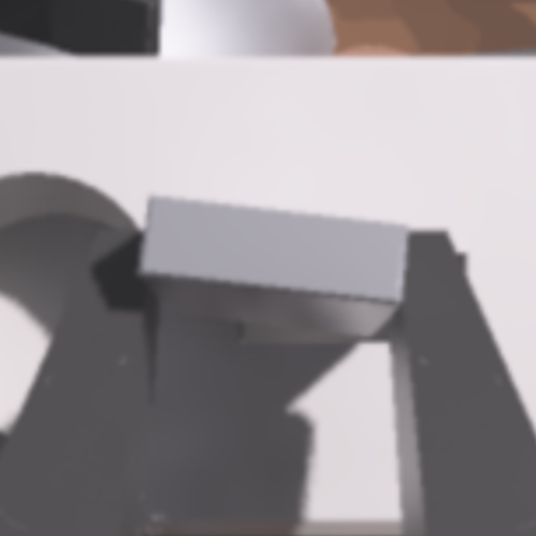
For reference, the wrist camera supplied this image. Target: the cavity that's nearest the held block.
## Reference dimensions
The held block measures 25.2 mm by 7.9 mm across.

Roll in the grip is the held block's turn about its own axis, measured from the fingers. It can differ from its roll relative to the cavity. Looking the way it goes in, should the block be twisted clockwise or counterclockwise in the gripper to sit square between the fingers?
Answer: It should be twisted counterclockwise in the gripper.
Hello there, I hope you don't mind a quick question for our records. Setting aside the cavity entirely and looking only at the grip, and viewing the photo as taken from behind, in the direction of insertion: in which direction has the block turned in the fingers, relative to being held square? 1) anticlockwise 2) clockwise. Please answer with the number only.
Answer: 2
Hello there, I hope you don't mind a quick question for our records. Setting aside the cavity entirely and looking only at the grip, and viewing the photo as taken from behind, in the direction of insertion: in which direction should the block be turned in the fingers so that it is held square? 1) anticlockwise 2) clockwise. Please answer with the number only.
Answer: 1
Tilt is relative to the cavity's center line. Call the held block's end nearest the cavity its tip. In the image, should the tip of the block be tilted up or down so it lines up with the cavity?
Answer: down
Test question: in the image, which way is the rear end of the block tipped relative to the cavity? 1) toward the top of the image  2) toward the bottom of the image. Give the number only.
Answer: 2
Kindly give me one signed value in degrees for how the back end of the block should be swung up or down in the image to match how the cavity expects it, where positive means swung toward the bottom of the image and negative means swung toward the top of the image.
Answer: -6°
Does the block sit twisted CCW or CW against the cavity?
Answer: It sits twisted 7° CW.
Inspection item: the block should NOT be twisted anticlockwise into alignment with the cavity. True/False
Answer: False
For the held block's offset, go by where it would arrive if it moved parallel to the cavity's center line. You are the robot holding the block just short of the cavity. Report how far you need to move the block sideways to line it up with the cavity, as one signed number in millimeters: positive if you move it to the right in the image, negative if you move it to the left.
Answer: +10.2 mm
